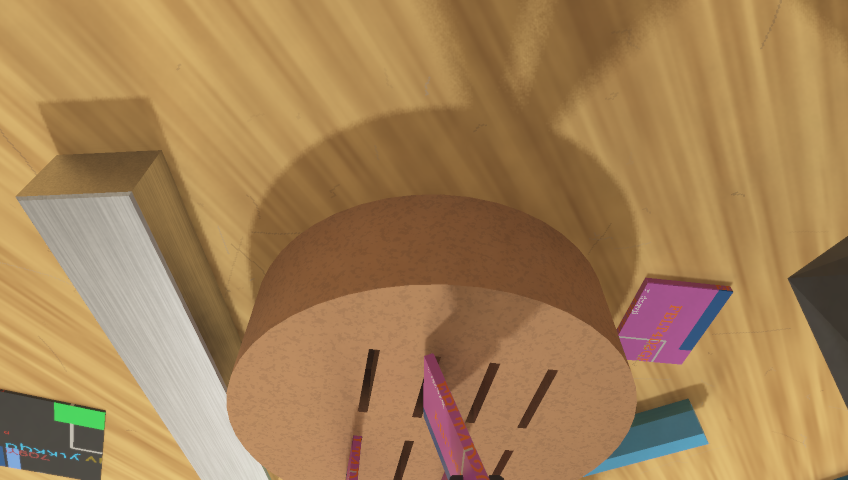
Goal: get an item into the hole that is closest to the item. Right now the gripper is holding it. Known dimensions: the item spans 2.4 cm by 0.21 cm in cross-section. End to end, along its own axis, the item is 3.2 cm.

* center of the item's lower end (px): (427, 386)
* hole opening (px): (425, 388)
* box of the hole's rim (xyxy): [411, 355, 441, 418]
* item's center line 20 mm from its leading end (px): (461, 468)
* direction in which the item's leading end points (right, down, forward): [-0.33, -0.63, 0.70]
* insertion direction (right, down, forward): [0.00, -0.64, 0.77]
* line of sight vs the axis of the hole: 55°
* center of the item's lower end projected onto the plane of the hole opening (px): (427, 379)
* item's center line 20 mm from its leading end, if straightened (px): (428, 472)
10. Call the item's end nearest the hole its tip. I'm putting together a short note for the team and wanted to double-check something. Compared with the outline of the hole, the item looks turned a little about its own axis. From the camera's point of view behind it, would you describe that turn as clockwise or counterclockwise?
Counterclockwise
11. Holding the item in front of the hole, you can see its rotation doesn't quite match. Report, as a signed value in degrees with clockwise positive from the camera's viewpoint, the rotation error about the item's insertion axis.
-10 degrees
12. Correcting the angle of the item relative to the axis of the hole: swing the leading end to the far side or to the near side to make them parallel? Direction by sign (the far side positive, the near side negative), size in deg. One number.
2
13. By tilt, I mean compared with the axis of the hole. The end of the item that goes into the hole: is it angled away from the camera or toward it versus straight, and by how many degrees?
Toward the camera, 2°
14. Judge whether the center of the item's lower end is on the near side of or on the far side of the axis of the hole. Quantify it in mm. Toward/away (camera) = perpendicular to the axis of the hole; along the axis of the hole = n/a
near side, 3.8 mm
